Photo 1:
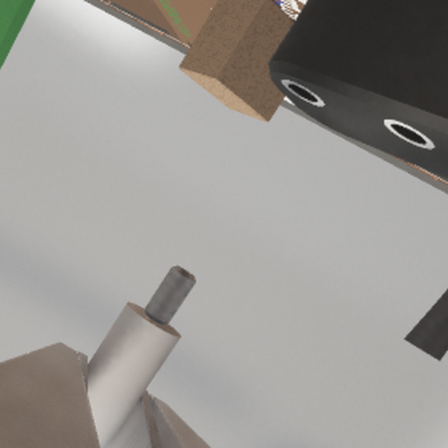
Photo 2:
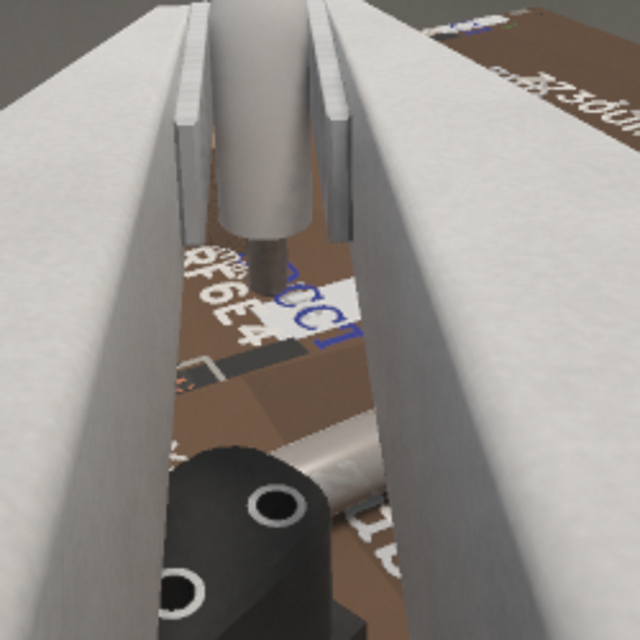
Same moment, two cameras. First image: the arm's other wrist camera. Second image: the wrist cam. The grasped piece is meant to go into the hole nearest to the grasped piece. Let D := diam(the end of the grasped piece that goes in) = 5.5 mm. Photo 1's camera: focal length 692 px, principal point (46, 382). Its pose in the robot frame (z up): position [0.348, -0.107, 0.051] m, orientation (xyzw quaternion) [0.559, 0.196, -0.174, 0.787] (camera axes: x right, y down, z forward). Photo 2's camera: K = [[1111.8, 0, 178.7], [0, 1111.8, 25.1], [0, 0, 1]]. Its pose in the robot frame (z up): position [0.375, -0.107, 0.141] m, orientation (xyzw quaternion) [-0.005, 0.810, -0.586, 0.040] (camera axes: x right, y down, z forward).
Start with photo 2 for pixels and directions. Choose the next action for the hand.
It's lined up and straight, so slide it straight in.
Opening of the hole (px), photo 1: (302, 92)
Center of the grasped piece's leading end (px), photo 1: (186, 270)
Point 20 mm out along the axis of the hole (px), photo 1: (235, 195)
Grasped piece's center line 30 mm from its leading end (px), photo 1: (102, 398)
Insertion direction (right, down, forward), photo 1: [0.50, -0.81, -0.30]
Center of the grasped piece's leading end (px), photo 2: (268, 289)
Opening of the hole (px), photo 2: (276, 505)
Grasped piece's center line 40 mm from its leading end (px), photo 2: (257, 8)
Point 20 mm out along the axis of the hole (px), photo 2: (272, 389)
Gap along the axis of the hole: 36.0 mm
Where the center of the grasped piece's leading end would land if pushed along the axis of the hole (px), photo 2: (276, 505)
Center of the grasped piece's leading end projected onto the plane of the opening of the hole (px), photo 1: (303, 92)
